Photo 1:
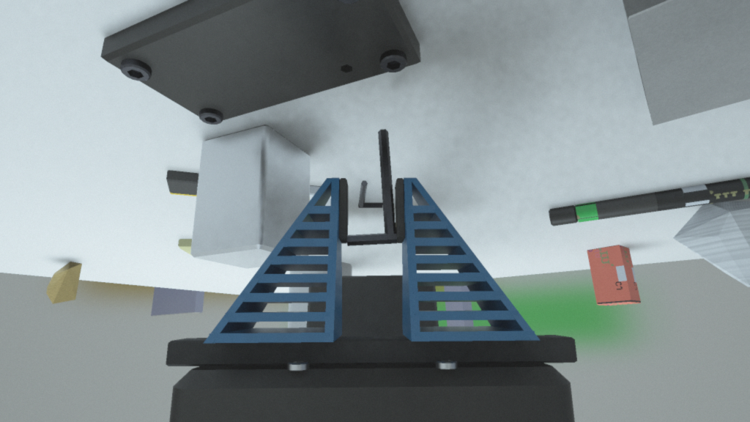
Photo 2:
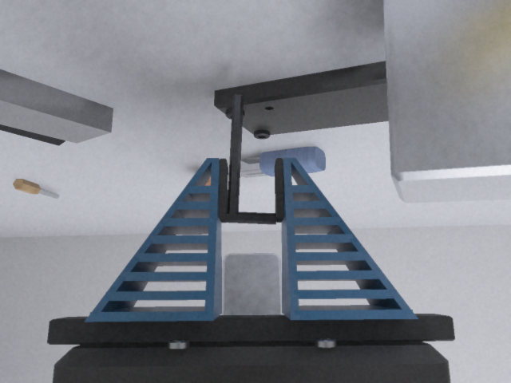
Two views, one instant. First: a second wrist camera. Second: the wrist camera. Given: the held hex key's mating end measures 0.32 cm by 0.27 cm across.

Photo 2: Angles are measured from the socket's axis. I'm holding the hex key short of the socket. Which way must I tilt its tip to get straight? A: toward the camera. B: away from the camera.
B
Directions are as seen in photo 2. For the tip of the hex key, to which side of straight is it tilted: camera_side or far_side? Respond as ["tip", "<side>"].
["tip", "camera_side"]
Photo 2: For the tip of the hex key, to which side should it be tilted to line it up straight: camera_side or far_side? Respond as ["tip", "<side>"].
["tip", "far_side"]
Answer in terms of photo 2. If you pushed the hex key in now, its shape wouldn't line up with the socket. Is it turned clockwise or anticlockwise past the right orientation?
It's turned clockwise past it.
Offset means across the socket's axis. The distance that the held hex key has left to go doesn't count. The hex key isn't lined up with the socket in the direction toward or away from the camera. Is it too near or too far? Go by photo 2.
Too near
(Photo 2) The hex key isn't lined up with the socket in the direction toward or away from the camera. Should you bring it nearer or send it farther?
Farther
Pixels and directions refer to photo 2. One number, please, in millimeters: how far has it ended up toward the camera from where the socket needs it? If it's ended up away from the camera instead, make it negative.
+23.1 mm
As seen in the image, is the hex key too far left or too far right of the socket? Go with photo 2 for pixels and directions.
Too far left
